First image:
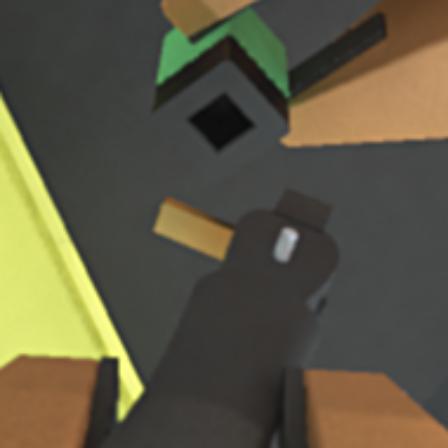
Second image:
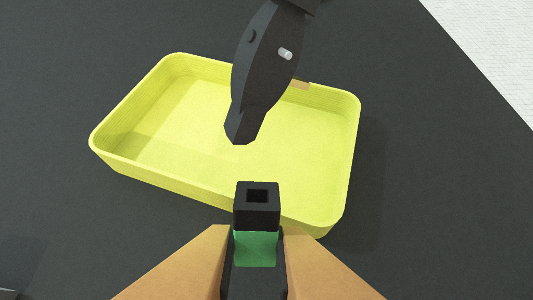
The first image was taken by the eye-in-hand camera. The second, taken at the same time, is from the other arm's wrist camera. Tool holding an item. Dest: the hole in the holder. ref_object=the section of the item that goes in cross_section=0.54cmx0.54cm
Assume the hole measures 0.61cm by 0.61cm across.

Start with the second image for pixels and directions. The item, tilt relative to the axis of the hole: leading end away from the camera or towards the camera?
Away
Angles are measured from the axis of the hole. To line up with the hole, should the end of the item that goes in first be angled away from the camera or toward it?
toward
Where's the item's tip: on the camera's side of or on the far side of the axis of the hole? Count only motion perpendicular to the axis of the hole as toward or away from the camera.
Camera's side
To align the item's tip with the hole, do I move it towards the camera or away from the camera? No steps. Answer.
Away
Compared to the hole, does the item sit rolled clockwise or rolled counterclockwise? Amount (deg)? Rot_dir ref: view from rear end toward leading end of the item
Counterclockwise, 33°
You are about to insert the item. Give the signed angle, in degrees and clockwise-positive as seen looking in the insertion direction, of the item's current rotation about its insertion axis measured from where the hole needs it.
-33°
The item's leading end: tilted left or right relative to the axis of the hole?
Left
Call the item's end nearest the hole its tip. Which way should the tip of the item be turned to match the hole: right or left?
Right
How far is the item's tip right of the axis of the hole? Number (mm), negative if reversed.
-5.5
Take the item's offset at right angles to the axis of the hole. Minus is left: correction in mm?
5.5 mm
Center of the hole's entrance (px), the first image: (221, 123)
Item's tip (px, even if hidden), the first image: (304, 213)
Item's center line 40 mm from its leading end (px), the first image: (222, 383)
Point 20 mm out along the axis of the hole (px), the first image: (216, 212)
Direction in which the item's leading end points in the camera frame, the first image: [0.21, -0.14, 0.97]
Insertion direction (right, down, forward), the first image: [0.01, -0.40, 0.91]
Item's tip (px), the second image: (236, 140)
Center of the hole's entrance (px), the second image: (257, 194)
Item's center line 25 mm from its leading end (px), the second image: (281, 21)
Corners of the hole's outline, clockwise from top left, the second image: (247, 188), (267, 188), (267, 202), (246, 201)
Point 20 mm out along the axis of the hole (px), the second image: (259, 133)
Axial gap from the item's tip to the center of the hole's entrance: 22.0 mm
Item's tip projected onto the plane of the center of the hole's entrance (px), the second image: (237, 214)
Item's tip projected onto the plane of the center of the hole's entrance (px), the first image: (296, 115)
